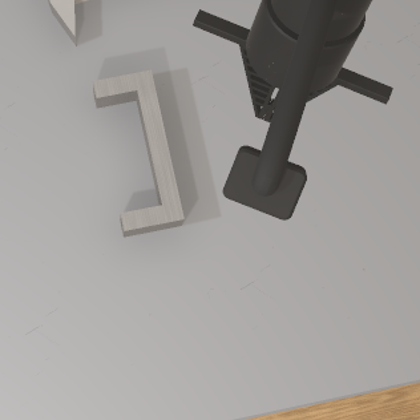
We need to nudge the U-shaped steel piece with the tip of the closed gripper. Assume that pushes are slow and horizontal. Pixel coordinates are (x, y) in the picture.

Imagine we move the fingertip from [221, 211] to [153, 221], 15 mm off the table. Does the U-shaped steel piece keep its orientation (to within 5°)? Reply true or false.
false

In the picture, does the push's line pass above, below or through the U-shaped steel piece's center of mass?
Below it

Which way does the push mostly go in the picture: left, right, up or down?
left
